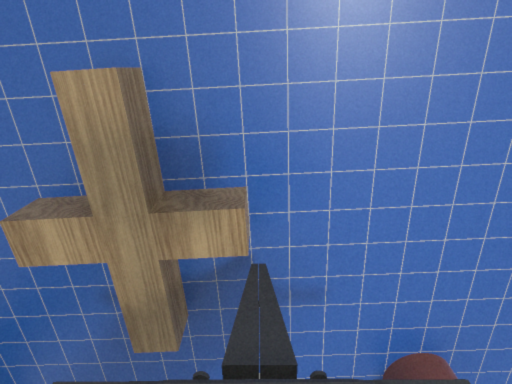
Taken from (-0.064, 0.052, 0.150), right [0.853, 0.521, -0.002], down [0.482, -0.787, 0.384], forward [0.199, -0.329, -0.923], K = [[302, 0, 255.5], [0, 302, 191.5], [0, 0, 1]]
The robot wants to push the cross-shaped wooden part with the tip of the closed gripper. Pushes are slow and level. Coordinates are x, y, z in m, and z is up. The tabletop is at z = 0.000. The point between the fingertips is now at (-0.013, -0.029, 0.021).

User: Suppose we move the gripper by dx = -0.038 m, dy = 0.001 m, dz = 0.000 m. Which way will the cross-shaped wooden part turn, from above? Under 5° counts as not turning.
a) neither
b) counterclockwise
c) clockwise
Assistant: b
